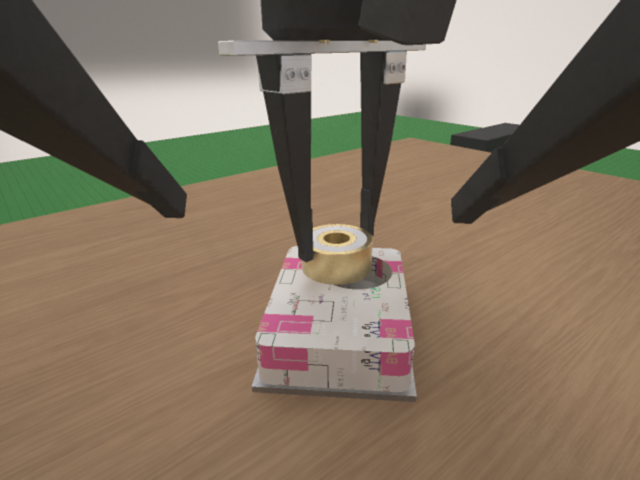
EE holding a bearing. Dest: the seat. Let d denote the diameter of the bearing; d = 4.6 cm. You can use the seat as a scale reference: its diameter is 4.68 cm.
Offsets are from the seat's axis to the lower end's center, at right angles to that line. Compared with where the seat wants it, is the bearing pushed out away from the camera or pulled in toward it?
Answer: Pushed out

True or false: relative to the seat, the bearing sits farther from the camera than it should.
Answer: True

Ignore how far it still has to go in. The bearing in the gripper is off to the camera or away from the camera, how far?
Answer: Away from the camera, 4.4 mm.

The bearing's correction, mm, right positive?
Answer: 12.7 mm

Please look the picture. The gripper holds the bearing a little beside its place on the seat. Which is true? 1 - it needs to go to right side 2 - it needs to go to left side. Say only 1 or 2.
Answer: 1
